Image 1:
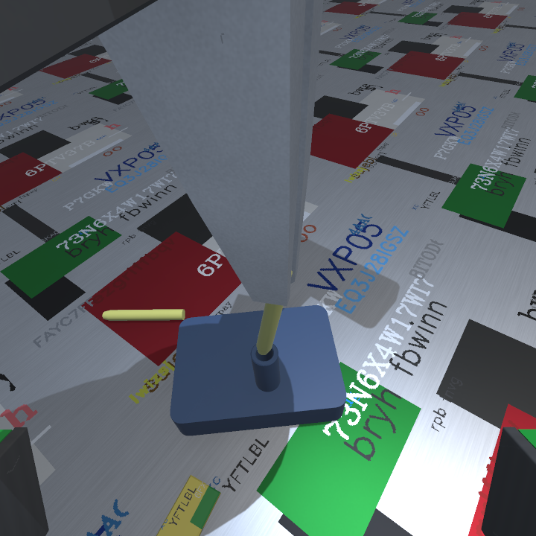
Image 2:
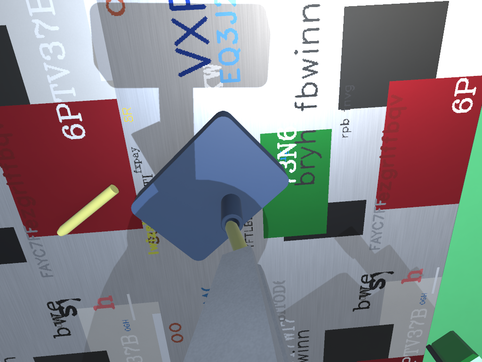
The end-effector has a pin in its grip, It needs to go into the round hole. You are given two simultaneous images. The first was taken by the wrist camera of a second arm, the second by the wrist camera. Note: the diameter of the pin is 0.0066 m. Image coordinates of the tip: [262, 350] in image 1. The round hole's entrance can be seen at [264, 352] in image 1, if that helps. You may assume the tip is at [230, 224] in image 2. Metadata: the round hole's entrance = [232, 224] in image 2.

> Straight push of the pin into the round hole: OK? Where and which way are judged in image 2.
No. Swing the pin's back end 8° left and 8° away from the camera, pivoting on its tip. Move the pin 0.9 mm right. Then push it straight in.
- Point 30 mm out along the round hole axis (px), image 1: [258, 310]
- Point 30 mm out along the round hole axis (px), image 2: [234, 260]
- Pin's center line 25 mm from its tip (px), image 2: [239, 245]
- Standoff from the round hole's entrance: 0.6 mm
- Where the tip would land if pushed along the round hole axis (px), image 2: [230, 224]
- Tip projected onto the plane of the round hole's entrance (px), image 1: [263, 351]
